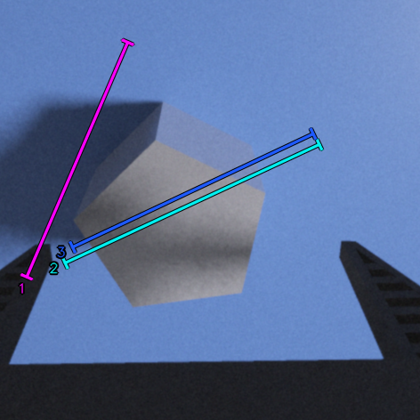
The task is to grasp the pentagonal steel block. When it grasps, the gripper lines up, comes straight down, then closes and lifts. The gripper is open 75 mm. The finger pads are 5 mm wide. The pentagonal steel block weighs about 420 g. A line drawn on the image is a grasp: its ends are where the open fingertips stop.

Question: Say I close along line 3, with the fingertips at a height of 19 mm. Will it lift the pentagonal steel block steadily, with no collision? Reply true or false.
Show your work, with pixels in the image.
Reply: Open fingertips: (72, 247) and (313, 133)
Way in: clear.
The fingers overlap it by 16 mm from their tips.
Width at the pads: 45 mm
Once gripped, the pads press on it head-on.
Weight: about 420 g
Center of mass: (176, 204), 4 mm horizontally from the middle of where it's gripped
The pads can hold that.
Answer: true
